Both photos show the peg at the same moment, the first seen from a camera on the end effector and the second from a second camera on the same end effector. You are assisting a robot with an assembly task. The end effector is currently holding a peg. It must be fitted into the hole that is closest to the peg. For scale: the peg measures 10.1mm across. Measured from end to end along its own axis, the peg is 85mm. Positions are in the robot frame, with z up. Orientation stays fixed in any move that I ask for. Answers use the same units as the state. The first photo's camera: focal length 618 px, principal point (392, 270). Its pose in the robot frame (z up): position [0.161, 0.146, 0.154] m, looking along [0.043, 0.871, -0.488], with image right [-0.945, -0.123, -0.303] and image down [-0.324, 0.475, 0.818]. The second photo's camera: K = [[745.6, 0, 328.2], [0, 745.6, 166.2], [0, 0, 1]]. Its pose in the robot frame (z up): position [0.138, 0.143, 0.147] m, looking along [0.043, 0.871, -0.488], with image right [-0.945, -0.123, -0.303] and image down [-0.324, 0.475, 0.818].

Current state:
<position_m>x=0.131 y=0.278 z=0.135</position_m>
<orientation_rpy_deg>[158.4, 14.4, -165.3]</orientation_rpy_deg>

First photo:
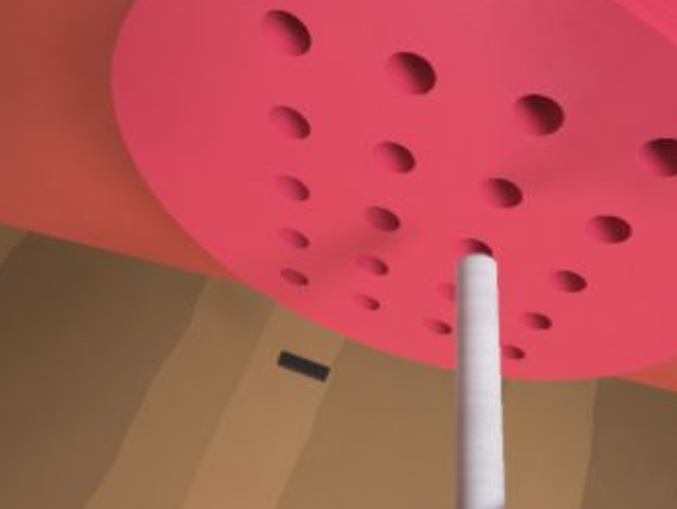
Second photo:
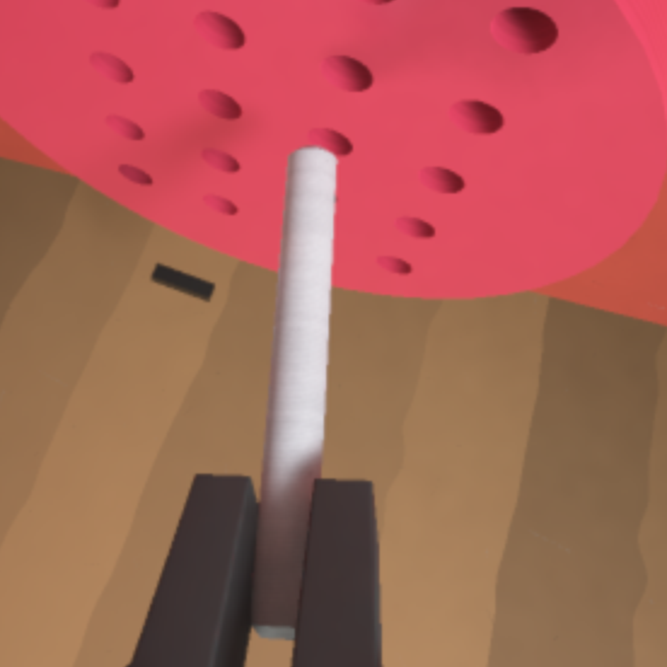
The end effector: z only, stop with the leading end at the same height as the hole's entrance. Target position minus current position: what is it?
x=0.000 y=0.000 z=-0.019
